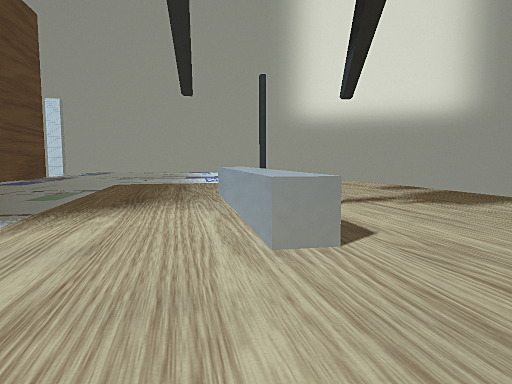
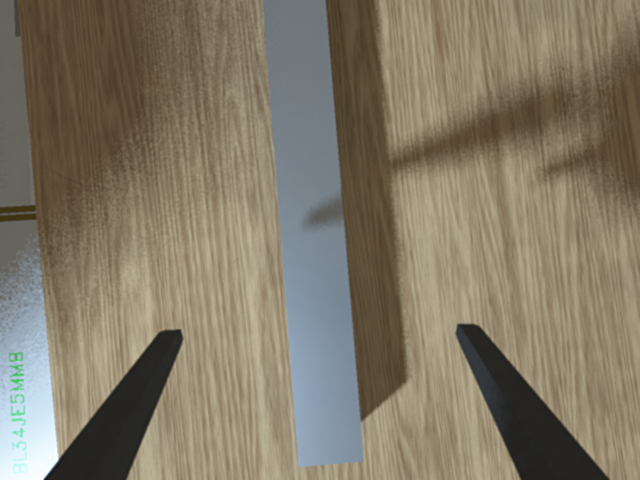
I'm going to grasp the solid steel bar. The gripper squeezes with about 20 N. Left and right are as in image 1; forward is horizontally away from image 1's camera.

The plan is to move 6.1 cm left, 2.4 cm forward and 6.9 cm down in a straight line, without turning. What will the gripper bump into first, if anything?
The solid steel bar
